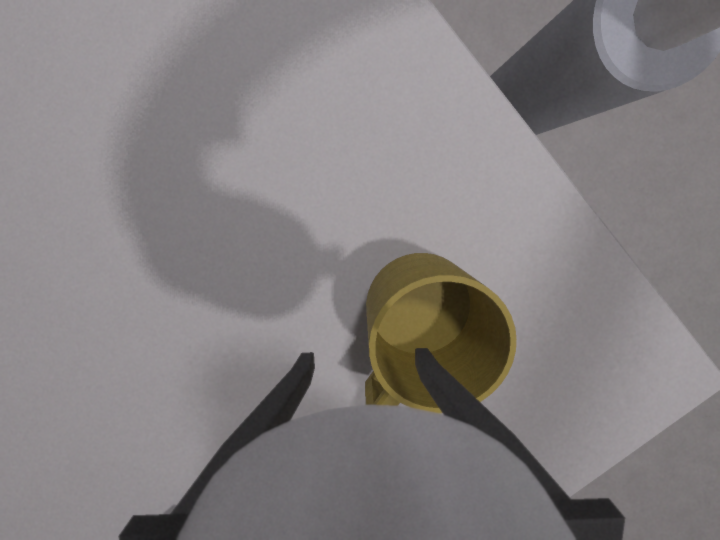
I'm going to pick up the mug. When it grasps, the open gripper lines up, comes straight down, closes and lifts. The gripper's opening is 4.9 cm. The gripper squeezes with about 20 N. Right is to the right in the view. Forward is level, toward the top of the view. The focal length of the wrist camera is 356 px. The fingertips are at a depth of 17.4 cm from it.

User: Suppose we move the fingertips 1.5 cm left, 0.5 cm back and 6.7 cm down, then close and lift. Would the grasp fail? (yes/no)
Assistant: no

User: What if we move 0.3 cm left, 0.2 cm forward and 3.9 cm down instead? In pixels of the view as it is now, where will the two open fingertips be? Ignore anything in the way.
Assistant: (316, 328) and (399, 325)

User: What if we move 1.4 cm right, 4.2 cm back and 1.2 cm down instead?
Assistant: (344, 422) and (434, 418)

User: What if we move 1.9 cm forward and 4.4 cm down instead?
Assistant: (322, 298) and (404, 295)

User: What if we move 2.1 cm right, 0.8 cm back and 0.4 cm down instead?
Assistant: (357, 370) and (454, 367)

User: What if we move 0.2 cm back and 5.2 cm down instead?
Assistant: (324, 327) and (402, 324)

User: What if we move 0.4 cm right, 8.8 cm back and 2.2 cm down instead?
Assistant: (329, 480) and (411, 477)

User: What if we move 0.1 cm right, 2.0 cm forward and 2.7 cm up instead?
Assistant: (307, 346) and (429, 341)
